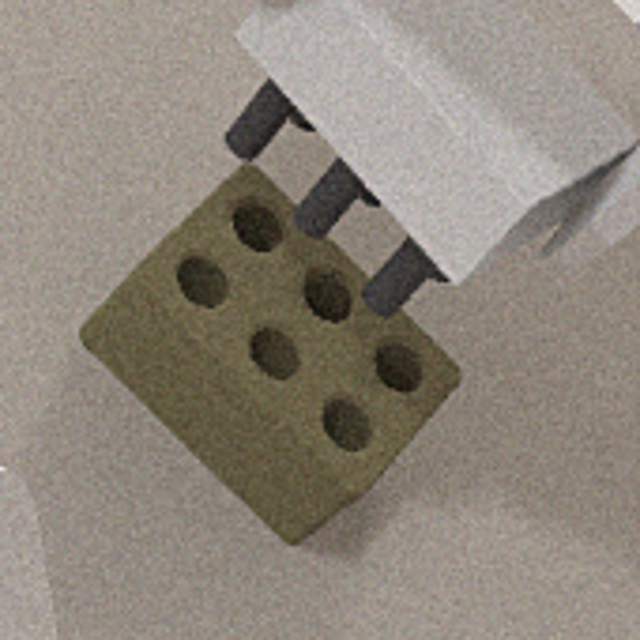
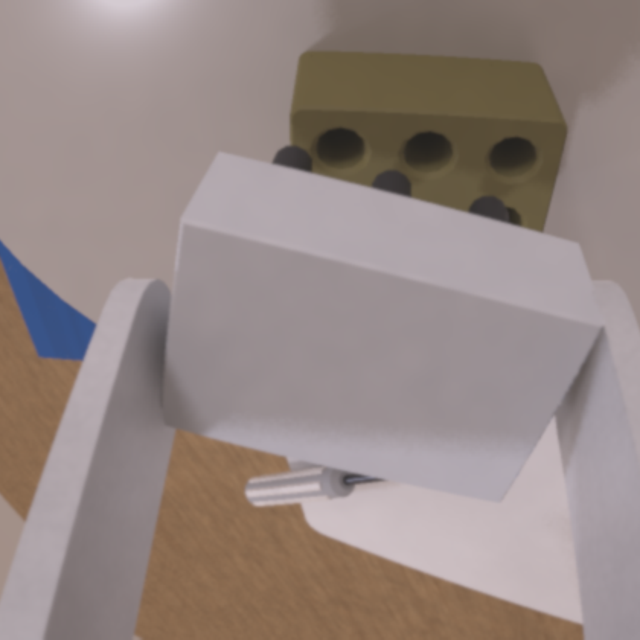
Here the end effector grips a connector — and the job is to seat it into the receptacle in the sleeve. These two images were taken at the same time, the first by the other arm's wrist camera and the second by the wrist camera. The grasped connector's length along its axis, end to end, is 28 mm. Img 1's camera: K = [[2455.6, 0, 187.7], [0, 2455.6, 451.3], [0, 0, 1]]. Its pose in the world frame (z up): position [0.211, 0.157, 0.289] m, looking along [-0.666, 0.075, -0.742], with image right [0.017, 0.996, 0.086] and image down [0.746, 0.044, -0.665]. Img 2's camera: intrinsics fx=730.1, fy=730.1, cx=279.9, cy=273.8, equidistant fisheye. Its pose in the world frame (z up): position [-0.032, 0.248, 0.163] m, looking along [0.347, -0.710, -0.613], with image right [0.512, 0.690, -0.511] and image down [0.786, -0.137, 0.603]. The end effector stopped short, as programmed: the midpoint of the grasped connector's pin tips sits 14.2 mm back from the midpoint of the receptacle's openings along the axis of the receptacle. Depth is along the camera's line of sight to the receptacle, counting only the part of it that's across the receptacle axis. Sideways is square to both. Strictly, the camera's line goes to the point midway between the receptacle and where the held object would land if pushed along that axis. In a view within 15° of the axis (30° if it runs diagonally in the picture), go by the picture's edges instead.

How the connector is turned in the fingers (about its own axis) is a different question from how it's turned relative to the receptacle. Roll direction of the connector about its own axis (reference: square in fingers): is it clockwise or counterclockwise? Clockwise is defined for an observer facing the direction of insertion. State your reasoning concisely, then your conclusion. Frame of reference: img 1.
Across its leading end, its midline runs from [263, 120] to [417, 294]
Square in the fingers, that would run from [249, 130] to [430, 282]
So it's rolled about 14° clockwise
Final answer: Clockwise

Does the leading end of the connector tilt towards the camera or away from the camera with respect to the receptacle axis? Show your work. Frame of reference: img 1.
If it were straight, the connector would be seen about 43° from end-on
It's seen about 53° from end-on
Its back end leans 53 - 43 = 10° away from the camera, so its leading end points towards the camera
Final answer: Towards

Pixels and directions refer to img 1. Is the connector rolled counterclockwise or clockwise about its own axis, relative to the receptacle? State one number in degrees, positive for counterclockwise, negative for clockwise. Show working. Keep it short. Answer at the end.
Across its leading end, its midline runs from [263, 120] to [417, 294]
Matched to the receptacle, that would run from [252, 127] to [427, 285]
So it's rolled about 11° clockwise
Final answer: -11

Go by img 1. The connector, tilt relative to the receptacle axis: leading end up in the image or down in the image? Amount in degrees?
Down, 4°

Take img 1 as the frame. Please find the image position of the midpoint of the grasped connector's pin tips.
[339, 206]

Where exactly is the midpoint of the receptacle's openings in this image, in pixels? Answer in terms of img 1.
[304, 323]

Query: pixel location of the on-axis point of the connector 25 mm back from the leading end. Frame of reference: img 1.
[458, 65]

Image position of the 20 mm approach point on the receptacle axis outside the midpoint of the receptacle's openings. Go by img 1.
[388, 244]

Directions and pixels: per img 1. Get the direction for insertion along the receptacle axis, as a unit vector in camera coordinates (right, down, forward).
[-0.43, 0.40, 0.81]

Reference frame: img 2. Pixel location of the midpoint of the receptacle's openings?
[424, 190]

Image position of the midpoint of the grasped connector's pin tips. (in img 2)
[379, 230]

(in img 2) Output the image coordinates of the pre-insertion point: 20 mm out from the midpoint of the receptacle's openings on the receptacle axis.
[433, 290]

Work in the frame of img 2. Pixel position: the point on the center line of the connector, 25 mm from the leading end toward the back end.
[365, 362]

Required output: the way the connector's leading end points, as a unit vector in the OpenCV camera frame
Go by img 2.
[0.16, -0.55, 0.82]

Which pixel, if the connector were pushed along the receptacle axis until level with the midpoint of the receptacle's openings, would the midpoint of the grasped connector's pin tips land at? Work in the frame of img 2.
[377, 163]

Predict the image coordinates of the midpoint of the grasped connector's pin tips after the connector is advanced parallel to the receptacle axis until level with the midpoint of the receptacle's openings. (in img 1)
[282, 263]
